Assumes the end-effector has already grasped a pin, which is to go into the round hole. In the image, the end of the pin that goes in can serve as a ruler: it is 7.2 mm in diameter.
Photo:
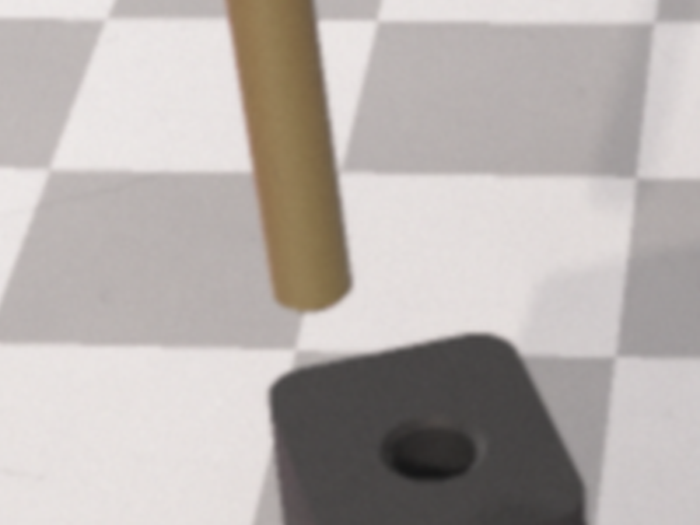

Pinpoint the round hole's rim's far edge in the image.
[429, 420]

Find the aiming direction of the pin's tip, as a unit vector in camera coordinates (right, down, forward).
[0.09, 0.72, 0.69]

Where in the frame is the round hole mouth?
[432, 448]

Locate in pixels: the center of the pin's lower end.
[313, 294]

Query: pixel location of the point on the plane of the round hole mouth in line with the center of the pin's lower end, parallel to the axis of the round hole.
[326, 418]

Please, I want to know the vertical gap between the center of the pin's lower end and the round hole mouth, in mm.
13.3 mm

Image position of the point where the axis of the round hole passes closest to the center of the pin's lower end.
[423, 323]

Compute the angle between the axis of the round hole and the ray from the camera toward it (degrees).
52°

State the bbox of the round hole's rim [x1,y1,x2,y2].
[388, 420, 477, 476]

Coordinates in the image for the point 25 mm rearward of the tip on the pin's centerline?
[274, 33]

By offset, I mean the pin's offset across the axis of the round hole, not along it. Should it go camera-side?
Yes.

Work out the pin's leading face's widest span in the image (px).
66 px

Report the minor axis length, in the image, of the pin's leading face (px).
37 px
